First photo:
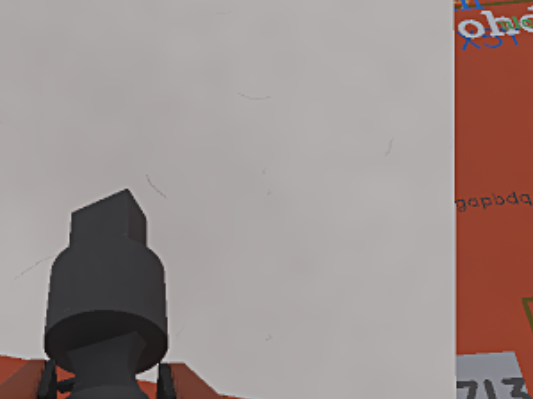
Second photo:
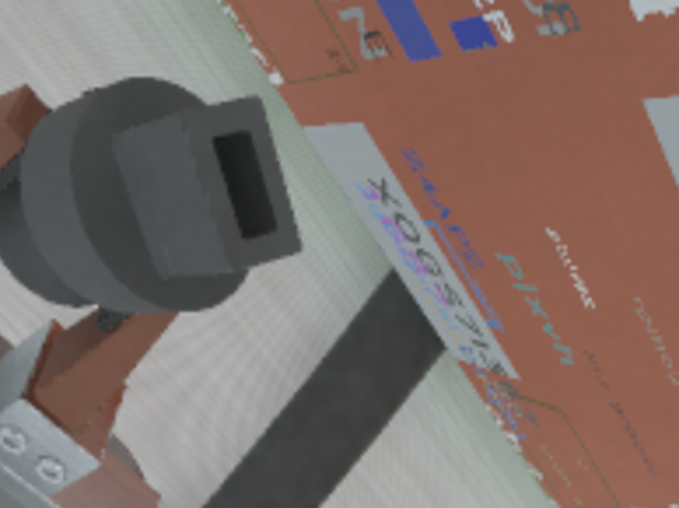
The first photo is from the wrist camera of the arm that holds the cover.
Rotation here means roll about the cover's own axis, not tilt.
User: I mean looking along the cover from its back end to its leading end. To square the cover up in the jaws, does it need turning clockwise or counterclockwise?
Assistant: clockwise

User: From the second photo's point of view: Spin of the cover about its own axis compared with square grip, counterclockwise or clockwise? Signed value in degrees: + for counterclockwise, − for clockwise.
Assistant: -30

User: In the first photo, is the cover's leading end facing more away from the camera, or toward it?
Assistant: away

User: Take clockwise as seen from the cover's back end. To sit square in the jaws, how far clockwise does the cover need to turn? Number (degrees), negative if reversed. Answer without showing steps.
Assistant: 30
